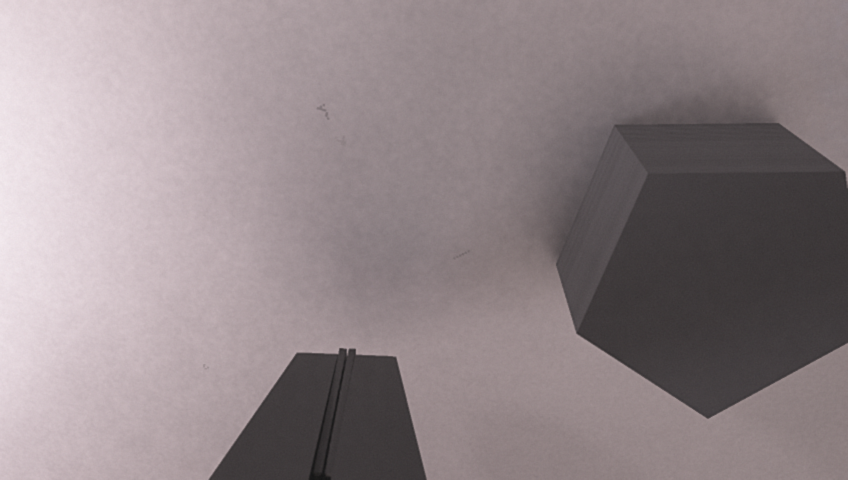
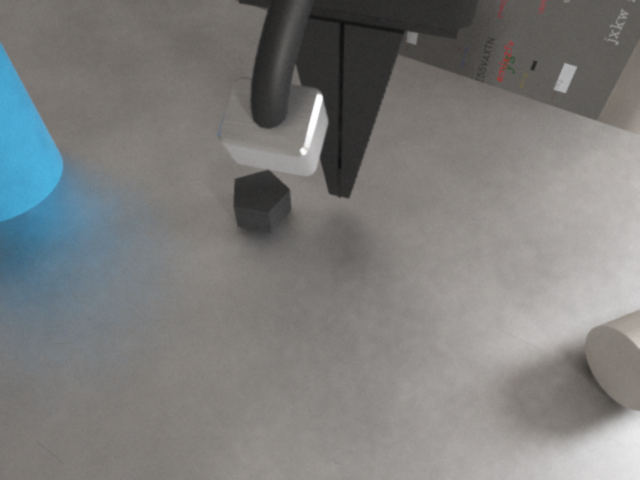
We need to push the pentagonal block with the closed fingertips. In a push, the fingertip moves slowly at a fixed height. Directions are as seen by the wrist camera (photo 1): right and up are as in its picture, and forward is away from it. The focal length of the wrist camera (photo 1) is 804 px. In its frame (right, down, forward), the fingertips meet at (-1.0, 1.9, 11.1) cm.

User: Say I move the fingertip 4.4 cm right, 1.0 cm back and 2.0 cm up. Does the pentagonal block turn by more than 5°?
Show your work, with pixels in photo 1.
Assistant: The push goes from (348, 380) to (693, 236).
In photo 1, it goes mostly right.
The center of mass is at (703, 256). Projected to the push's height, it's at (714, 272).
The push's line passes above the center of mass.
Pushing right, above the center of mass, turns it clockwise.
Answer: Yes.
